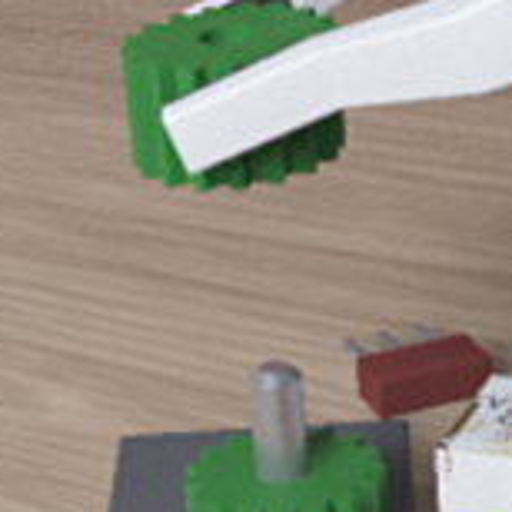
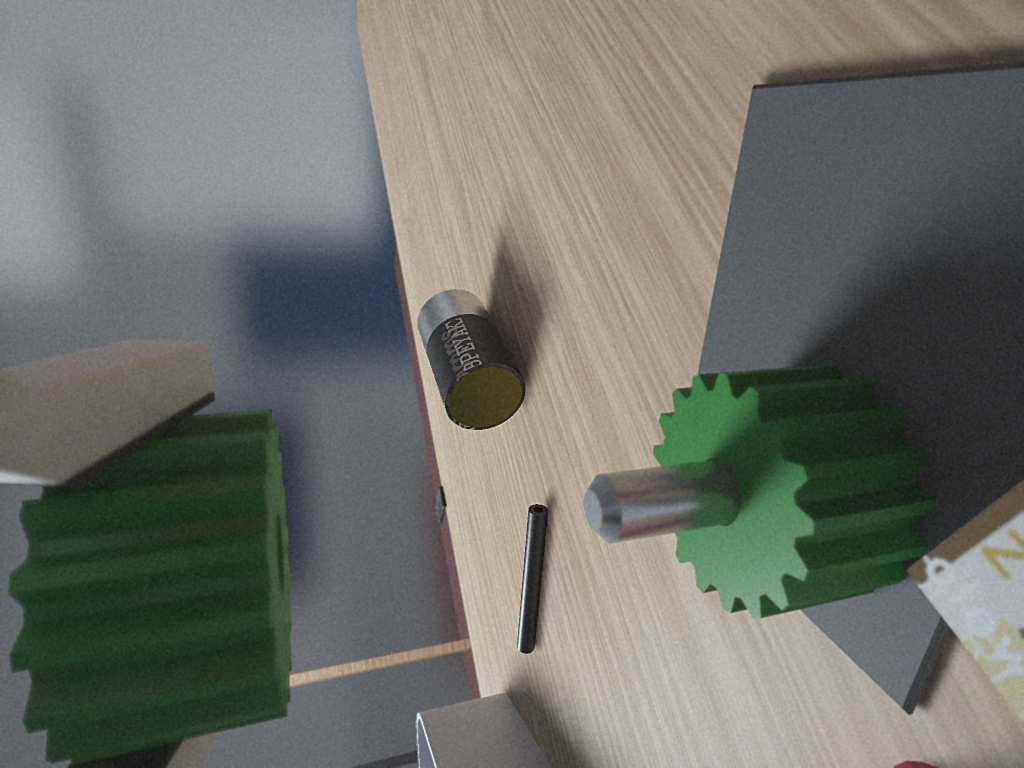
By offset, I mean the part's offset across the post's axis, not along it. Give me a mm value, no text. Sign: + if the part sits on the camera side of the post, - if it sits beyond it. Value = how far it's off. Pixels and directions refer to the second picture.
-3.1

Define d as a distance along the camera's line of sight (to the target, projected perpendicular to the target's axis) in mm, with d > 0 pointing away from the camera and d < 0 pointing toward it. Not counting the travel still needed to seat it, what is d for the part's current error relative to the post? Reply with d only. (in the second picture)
3.1
